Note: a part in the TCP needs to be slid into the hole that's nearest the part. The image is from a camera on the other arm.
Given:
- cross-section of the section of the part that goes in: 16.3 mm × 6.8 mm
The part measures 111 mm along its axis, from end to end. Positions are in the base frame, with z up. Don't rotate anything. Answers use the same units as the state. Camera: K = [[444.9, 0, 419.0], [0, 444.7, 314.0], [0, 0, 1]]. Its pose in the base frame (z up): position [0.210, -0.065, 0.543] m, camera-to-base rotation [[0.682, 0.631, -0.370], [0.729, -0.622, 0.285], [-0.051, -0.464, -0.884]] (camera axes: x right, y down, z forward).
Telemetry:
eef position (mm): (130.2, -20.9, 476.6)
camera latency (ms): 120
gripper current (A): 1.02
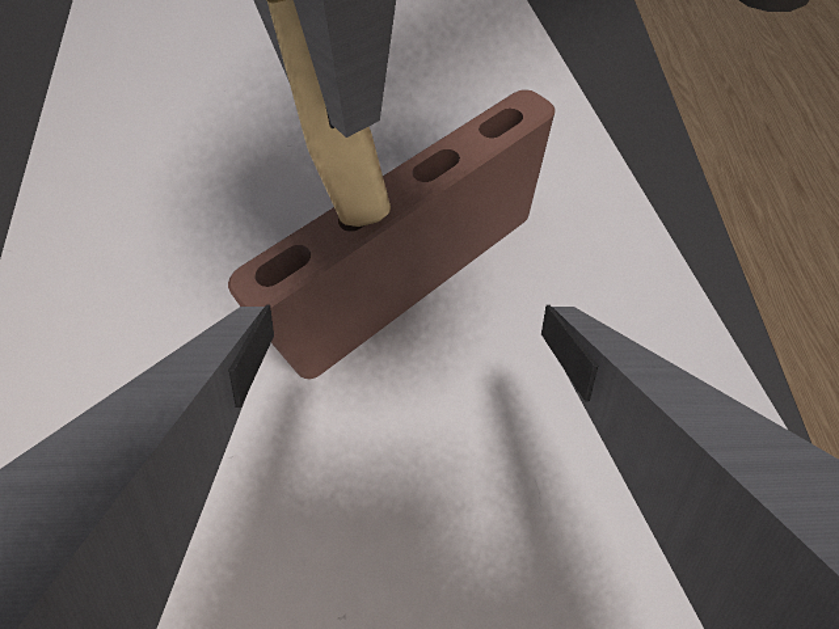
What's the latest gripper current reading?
1.02 A

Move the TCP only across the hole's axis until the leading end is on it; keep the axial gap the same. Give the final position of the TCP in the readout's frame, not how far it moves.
(126.9, -19.7, 476.6)

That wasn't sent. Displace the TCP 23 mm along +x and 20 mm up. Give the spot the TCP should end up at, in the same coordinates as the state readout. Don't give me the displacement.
(153.2, -20.9, 496.6)
